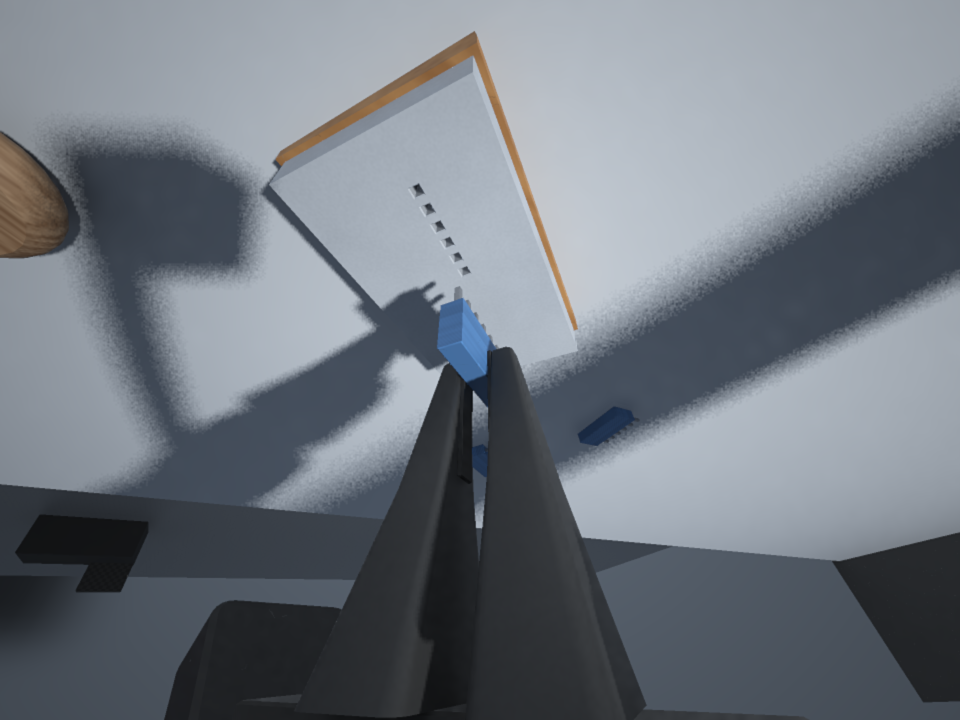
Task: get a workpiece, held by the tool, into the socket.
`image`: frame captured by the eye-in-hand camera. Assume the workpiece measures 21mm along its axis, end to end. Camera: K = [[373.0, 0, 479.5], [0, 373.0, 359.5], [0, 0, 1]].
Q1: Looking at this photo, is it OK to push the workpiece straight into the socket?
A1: No. Move the workpiece 11 mm left and 20 mm towards the camera. Then slide it straight in.

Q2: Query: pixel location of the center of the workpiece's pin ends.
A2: (478, 320)

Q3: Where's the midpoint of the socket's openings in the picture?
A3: (442, 235)

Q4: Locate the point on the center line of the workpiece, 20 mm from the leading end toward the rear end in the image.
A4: (479, 378)

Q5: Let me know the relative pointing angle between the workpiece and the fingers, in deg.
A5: 1 degree

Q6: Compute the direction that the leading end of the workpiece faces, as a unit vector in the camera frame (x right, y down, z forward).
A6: [-0.01, -0.79, 0.61]

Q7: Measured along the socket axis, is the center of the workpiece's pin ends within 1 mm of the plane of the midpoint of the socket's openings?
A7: No

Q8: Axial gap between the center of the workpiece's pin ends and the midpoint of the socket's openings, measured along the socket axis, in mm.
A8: 11 mm

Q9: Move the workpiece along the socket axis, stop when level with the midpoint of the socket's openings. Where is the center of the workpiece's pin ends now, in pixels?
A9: (478, 295)

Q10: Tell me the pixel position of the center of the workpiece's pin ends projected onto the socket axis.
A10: (440, 261)
